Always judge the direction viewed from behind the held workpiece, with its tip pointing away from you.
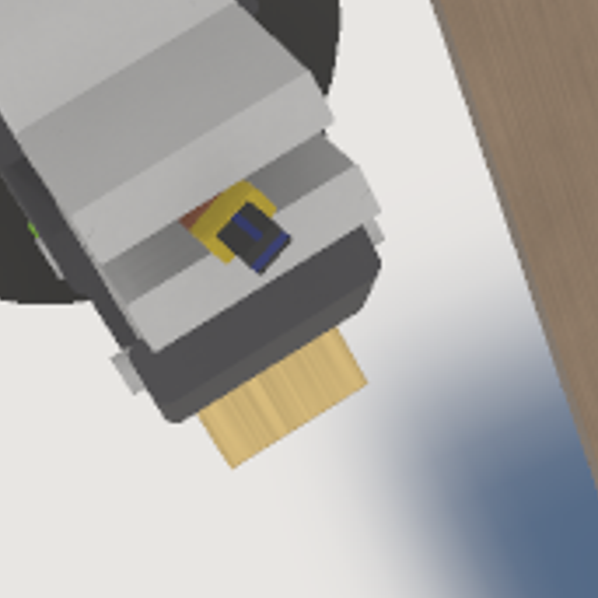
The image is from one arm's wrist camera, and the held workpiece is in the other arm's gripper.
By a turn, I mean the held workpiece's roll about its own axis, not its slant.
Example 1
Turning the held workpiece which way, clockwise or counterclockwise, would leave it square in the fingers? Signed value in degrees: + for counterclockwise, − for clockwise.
17
